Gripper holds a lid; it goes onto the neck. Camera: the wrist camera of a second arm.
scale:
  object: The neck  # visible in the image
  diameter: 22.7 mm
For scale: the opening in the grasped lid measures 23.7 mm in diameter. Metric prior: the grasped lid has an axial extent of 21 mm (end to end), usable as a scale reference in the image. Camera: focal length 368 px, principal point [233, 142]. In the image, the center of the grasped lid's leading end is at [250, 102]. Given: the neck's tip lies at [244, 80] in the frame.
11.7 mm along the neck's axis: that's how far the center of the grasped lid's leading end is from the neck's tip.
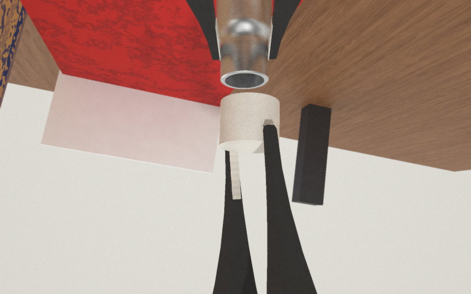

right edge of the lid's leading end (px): [279, 103]
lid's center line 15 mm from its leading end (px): [249, 134]
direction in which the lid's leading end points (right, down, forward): [0.03, -0.97, 0.23]
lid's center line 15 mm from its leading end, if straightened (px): [250, 134]
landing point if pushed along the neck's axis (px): [249, 78]

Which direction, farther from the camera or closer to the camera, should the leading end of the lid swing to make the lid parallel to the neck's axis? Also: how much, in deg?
1° closer

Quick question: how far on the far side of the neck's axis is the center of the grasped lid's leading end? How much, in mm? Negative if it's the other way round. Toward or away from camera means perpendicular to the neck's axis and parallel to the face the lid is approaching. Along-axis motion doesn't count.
-2.9

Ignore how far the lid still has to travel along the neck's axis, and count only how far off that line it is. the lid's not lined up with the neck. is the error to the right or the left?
to the right

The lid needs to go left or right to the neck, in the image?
Left
